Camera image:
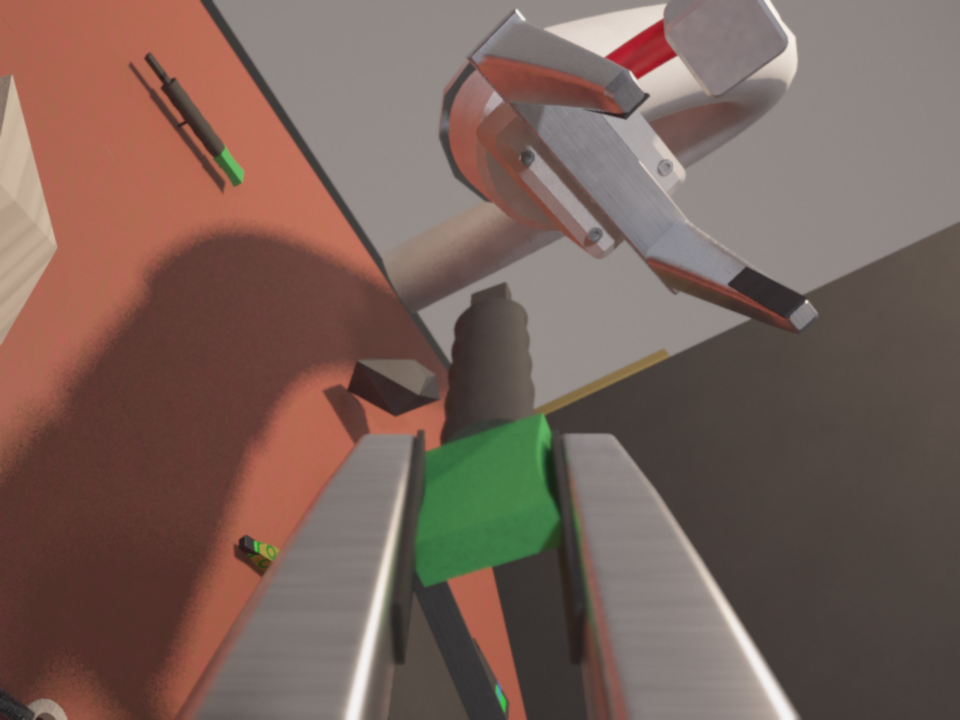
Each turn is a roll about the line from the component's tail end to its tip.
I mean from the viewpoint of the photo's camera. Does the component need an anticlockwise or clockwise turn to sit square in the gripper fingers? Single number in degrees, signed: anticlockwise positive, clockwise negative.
-21
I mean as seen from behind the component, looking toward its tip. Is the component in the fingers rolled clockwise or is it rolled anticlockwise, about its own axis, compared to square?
Anticlockwise
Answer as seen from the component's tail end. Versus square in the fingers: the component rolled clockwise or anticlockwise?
Anticlockwise
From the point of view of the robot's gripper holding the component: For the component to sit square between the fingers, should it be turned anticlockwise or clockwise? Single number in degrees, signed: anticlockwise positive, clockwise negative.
-21
